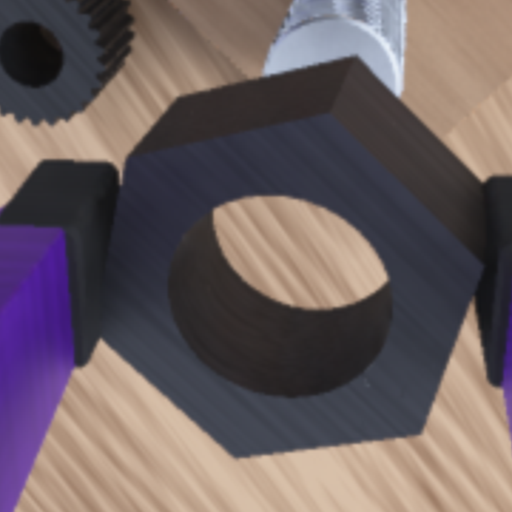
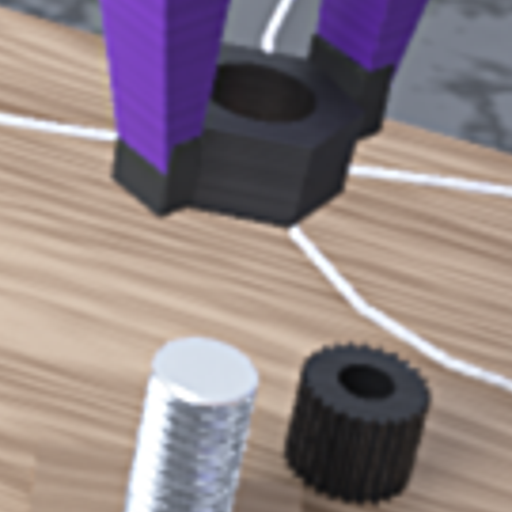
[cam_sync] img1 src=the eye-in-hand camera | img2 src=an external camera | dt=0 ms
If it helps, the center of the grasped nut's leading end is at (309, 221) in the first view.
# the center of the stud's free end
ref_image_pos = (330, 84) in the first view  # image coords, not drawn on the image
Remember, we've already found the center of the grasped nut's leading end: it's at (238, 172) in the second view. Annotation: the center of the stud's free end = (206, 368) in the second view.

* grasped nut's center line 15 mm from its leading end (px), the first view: (282, 290)
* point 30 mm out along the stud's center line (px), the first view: (309, 162)
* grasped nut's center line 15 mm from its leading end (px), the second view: (256, 101)
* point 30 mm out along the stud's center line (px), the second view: (232, 240)
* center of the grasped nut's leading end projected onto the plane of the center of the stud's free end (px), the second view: (198, 369)
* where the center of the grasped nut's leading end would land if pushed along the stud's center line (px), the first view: (341, 88)

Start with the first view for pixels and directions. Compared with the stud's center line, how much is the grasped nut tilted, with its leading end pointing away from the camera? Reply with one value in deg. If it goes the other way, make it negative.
-1.6

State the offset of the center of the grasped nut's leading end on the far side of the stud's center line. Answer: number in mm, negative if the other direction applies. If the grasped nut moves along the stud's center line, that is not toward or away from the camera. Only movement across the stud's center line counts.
0

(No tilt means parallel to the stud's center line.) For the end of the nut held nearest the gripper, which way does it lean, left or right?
left

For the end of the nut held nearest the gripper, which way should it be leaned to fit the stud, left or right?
right

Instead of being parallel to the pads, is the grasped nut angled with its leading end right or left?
right

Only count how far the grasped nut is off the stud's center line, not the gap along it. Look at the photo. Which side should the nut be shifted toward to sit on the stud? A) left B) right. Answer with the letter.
A

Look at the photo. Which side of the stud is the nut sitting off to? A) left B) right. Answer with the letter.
B
